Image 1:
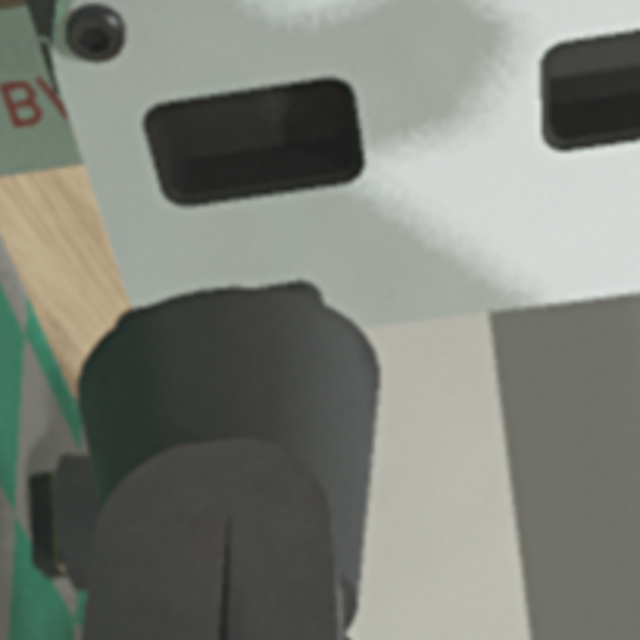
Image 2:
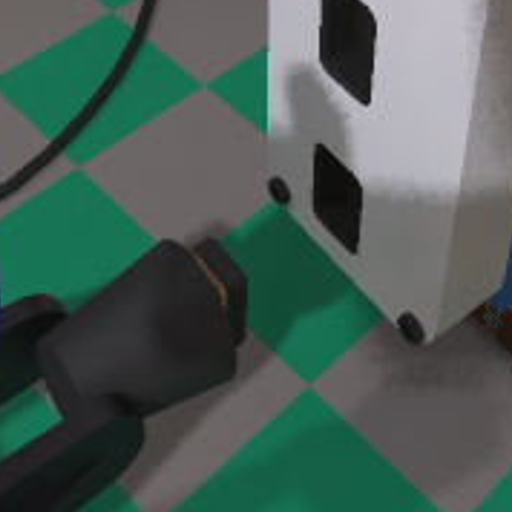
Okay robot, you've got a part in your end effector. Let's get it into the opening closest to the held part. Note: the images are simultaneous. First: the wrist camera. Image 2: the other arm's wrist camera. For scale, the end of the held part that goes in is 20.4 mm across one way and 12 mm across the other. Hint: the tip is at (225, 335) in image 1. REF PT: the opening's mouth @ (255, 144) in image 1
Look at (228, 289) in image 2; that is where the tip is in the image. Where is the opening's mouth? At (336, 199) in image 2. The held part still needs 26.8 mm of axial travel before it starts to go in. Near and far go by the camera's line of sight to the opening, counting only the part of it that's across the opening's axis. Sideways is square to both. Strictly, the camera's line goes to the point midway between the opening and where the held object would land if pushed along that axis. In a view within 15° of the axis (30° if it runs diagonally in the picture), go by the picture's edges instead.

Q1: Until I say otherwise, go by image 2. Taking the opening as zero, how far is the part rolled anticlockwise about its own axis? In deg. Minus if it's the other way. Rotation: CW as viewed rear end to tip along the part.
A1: 0

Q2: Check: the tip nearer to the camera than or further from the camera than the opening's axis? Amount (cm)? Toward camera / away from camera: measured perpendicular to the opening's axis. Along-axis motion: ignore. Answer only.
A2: 0.23 cm further

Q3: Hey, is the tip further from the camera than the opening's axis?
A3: yes

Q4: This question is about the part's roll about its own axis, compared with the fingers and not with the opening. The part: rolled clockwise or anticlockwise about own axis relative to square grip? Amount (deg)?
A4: 0°

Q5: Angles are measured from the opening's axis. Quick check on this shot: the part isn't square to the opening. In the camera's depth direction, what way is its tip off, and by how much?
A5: Away from the camera, 2°

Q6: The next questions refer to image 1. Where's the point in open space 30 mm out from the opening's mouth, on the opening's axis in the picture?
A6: (260, 342)

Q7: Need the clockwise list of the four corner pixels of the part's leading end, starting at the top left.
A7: (115, 310), (314, 277), (330, 360), (142, 390)

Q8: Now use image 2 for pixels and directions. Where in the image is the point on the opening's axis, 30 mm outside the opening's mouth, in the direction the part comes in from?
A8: (208, 280)

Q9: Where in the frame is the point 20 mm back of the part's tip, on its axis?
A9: (133, 347)

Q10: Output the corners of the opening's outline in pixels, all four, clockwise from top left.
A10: (318, 142), (360, 183), (354, 254), (314, 213)

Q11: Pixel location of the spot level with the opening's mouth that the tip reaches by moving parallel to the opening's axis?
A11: (340, 216)

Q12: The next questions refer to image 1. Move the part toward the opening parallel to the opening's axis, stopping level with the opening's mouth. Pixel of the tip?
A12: (224, 161)

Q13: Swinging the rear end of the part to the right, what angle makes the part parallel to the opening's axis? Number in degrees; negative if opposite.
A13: -2
